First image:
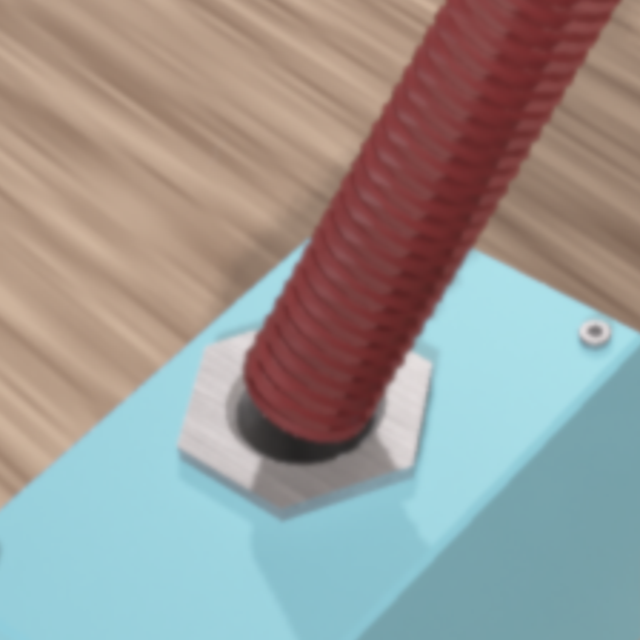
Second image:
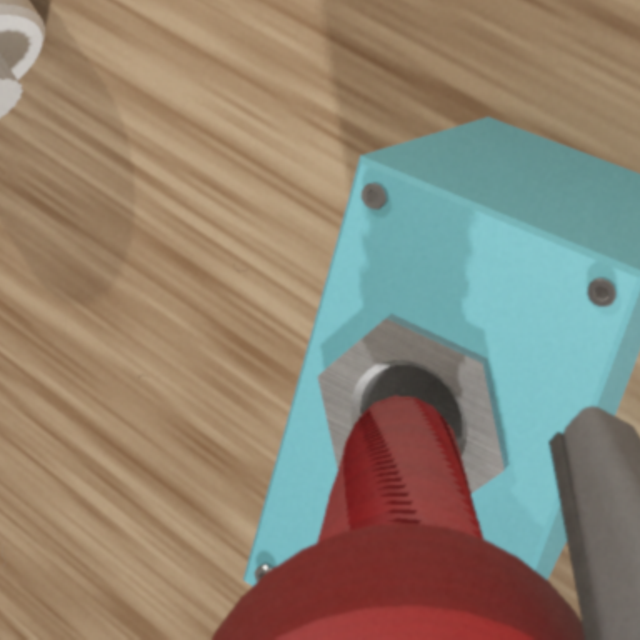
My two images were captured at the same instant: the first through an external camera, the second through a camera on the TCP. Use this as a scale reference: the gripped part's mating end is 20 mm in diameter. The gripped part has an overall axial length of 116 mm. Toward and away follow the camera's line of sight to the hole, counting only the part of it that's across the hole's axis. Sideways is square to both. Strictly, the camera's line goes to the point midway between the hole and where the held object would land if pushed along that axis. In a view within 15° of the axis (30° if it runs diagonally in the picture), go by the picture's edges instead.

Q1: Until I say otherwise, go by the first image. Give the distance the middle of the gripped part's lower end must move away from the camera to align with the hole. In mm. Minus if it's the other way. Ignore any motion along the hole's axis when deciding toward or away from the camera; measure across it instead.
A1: 3
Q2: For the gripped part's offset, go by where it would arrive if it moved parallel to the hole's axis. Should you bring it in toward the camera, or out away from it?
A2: Out away from it
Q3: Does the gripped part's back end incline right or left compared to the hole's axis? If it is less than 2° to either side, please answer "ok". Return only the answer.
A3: Right
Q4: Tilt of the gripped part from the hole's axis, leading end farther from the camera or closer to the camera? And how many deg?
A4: Closer, 2.3°
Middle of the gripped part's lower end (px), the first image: x=303, y=393
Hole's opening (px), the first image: x=305, y=403
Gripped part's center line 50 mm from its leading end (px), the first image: x=456, y=128
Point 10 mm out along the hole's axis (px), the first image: x=300, y=355
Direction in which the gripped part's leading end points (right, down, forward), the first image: [-0.41, 0.76, 0.51]
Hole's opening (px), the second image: x=407, y=421
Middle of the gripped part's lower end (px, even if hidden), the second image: x=401, y=452
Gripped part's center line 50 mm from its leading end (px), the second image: x=401, y=541
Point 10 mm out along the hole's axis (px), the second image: x=383, y=445
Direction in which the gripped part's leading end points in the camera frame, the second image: [-0.04, 0.11, 0.99]
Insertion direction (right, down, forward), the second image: [0.38, -0.14, 0.91]
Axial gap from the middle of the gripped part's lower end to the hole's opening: 6 mm
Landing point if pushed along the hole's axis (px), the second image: x=414, y=438
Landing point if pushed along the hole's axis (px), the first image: x=306, y=421
